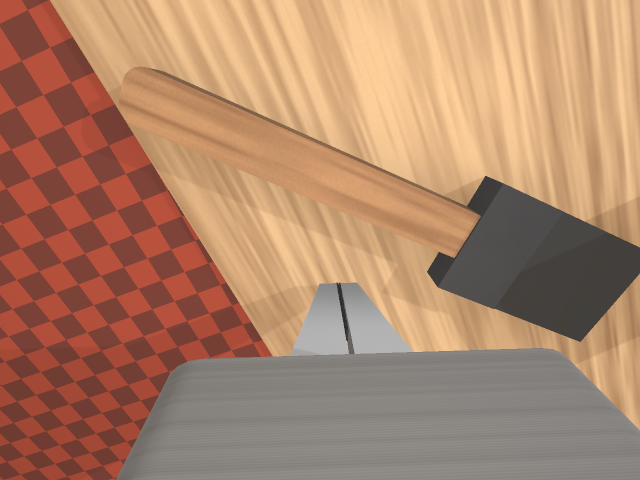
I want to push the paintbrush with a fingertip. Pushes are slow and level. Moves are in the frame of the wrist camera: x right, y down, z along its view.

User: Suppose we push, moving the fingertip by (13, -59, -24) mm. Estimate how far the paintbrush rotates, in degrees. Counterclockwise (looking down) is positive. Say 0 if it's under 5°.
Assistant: -23

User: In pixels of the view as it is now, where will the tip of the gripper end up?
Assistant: (381, 119)

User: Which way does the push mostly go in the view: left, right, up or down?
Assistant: up

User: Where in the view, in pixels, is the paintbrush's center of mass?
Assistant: (446, 225)

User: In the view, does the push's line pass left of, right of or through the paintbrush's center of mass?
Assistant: Left of it

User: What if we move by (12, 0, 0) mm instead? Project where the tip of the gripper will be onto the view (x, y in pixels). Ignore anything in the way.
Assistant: (367, 287)

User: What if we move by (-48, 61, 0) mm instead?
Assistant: (218, 437)

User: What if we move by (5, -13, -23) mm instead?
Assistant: (357, 257)
